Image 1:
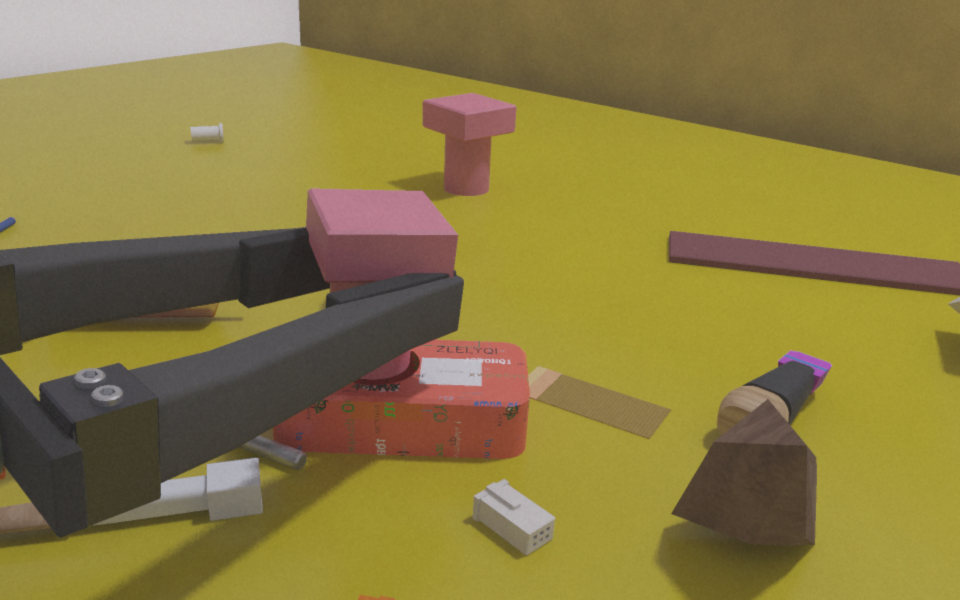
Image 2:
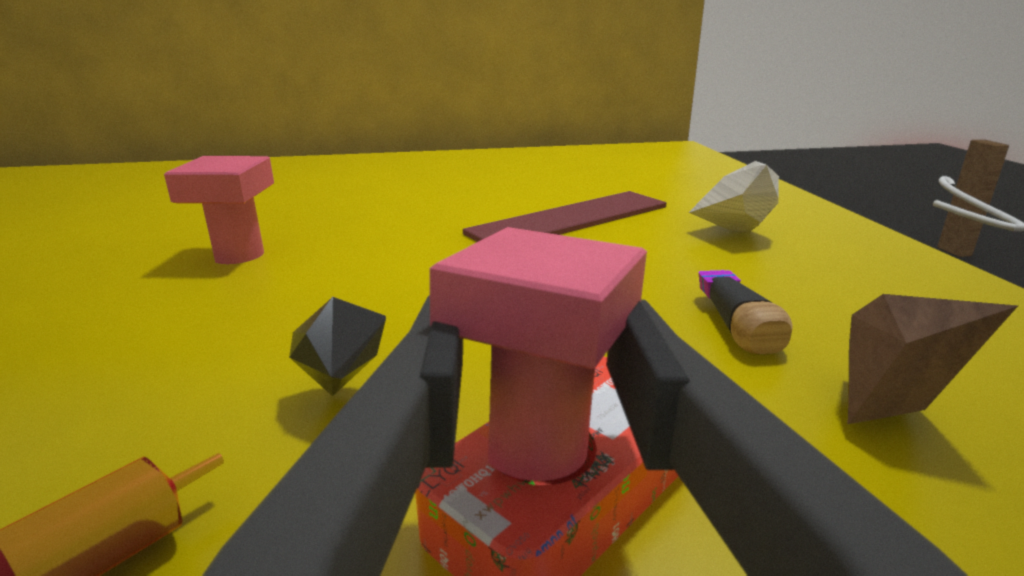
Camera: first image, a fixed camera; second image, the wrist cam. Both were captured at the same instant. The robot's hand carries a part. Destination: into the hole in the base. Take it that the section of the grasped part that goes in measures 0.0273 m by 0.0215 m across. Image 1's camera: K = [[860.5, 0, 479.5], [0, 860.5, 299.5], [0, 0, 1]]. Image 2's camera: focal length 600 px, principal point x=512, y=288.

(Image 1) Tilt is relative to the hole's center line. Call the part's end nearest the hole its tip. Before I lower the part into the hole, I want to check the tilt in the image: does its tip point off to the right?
No
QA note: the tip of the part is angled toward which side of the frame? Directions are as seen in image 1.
Left
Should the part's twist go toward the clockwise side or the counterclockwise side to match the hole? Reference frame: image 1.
clockwise
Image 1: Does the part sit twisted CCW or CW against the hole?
It sits twisted 19° CCW.
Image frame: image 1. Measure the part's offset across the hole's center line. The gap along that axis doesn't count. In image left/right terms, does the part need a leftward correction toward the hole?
No
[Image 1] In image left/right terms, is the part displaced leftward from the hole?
Yes
